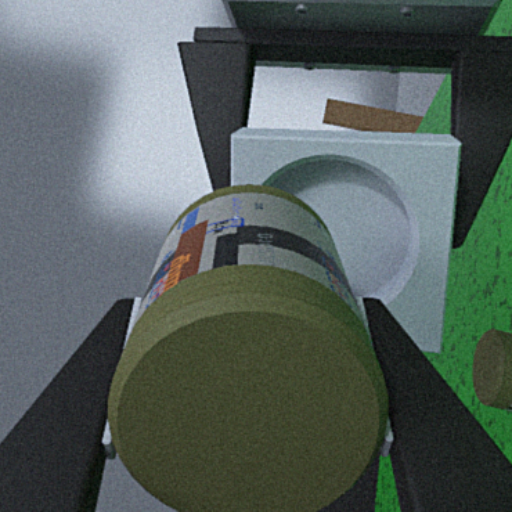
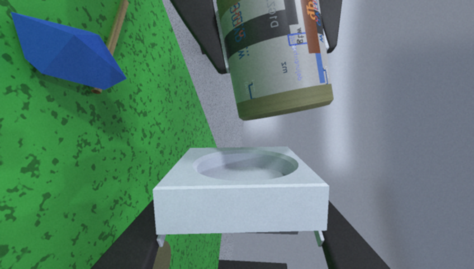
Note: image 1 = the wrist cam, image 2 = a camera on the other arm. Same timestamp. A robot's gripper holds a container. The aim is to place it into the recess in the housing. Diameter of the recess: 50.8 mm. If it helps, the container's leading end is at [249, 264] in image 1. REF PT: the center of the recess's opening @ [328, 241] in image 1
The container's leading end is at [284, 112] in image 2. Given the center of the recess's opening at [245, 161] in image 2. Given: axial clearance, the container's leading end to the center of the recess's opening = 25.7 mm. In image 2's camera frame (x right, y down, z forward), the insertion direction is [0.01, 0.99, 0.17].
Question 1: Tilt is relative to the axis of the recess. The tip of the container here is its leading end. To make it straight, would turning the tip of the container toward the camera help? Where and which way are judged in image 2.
No

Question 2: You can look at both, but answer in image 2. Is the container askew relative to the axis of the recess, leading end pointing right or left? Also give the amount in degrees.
Right, 11 deg

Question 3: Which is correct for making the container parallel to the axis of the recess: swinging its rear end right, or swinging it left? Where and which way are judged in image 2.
Right
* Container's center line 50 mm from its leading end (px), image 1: [249, 385]
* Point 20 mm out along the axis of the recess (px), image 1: [325, 264]
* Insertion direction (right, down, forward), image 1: [0.16, -0.21, 0.96]
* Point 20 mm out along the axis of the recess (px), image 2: [245, 124]
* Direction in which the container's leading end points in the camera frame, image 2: [0.19, 0.98, 0.09]
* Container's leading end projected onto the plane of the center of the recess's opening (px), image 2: [283, 161]
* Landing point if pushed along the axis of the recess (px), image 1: [263, 235]

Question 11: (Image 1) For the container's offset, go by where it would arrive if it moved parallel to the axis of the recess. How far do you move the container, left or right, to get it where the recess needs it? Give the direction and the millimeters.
19.9 mm right

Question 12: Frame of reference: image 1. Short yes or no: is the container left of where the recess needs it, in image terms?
Yes
